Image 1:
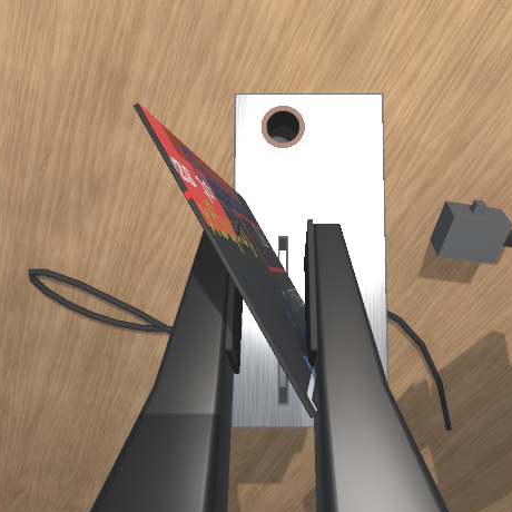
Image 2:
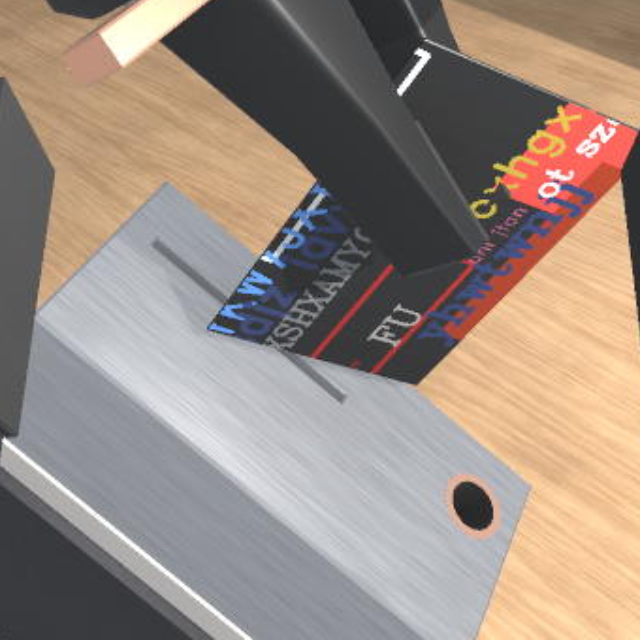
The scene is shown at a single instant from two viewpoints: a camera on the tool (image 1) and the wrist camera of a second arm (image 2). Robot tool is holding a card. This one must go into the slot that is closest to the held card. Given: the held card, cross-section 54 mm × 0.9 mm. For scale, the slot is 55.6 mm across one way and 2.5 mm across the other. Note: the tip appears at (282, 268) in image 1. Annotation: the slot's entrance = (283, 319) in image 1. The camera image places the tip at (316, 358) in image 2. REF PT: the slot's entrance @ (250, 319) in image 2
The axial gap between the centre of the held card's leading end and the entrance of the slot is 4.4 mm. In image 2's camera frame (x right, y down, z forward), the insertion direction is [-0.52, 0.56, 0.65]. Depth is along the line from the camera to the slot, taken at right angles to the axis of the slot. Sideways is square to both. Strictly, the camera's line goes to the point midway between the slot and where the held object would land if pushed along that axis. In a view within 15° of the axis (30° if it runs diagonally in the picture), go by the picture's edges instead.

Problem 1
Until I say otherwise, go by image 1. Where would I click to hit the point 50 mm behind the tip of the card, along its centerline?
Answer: (259, 263)
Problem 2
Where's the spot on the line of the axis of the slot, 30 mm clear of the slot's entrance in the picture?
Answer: (283, 321)
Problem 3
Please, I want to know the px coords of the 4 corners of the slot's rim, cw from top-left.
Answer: (279, 237), (286, 237), (286, 403), (279, 403)
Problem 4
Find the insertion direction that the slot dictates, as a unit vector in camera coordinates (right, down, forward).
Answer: [0.00, 0.09, 1.00]
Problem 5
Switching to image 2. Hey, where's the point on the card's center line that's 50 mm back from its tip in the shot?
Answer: (438, 217)
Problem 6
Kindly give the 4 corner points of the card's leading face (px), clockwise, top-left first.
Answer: (212, 329), (410, 381), (411, 384), (212, 332)
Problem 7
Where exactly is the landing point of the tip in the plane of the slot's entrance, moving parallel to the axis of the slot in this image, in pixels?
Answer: (306, 367)
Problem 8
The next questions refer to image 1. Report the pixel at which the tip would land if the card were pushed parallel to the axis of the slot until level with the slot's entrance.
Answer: (282, 269)
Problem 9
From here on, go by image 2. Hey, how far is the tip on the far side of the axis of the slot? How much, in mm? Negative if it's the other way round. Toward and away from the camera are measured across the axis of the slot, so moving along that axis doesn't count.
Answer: +2.4
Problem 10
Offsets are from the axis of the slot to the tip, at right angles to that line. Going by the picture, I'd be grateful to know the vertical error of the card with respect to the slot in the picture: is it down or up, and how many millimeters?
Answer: Down, 16.7 mm
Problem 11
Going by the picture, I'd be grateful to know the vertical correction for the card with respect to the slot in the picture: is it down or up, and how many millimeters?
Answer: Up, 16.7 mm
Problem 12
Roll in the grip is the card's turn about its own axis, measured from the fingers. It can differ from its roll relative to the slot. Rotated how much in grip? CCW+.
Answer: +30°
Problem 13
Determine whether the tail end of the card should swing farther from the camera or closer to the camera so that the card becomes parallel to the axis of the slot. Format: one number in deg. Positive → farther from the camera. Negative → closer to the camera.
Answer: -5
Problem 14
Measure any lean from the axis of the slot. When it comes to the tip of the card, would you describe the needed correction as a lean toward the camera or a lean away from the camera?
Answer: Away
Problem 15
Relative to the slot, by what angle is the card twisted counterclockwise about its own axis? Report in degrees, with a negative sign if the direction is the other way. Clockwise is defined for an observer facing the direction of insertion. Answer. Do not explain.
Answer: +30
